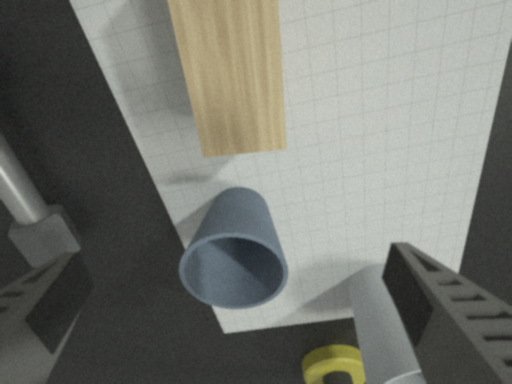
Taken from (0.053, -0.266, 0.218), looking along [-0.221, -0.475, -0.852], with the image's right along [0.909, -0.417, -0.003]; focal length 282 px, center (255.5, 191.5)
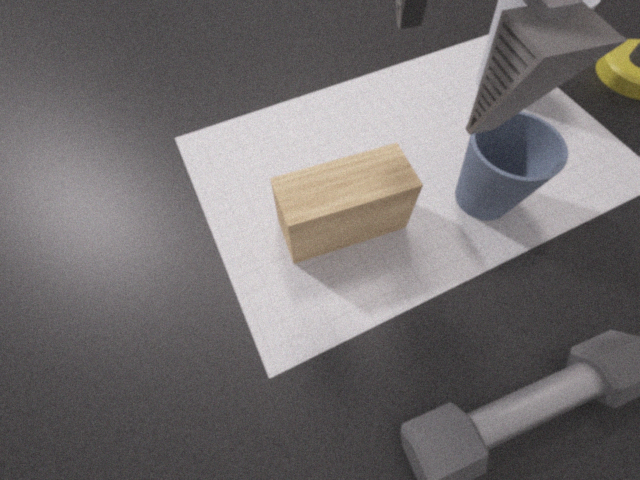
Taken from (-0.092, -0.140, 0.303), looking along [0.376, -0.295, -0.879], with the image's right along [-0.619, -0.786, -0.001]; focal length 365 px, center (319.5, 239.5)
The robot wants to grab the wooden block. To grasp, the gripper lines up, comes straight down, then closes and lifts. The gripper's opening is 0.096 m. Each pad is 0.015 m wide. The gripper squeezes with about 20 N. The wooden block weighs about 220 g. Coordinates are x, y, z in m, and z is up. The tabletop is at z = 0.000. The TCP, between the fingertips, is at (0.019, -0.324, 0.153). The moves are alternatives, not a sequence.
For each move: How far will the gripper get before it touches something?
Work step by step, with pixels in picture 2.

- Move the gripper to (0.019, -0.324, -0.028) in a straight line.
Path of the gripper's tip: (440, 72) to (391, 222)
Height above the table: 0.153 m to -0.028 m
After 0.145 m, the body of the gripper hits the wooden block at (310, 166).
Answer: About 0.145 m

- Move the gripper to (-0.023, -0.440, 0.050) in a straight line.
Path of the gripper's tip: (440, 72) to (528, 142)
Height above the table: 0.153 m to 0.050 m
After 0.118 m, a finger hits the cup at (553, 171).
Answer: About 0.118 m
